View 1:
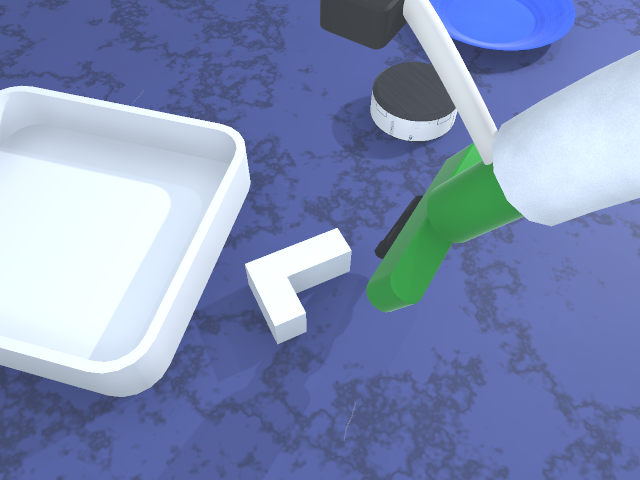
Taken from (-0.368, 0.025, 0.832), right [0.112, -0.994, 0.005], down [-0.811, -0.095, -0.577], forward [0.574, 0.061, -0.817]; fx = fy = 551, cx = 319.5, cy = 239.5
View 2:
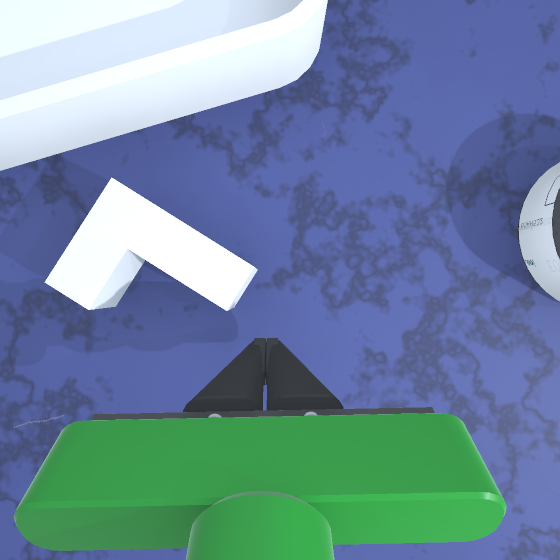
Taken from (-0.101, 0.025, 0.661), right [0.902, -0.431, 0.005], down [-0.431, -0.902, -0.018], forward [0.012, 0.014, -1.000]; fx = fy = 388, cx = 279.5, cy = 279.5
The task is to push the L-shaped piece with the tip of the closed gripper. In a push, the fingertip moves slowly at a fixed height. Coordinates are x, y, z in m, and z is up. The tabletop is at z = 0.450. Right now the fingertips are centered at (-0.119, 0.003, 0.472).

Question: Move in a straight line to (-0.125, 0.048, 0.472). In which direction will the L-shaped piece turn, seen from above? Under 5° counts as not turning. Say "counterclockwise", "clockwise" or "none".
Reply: counterclockwise
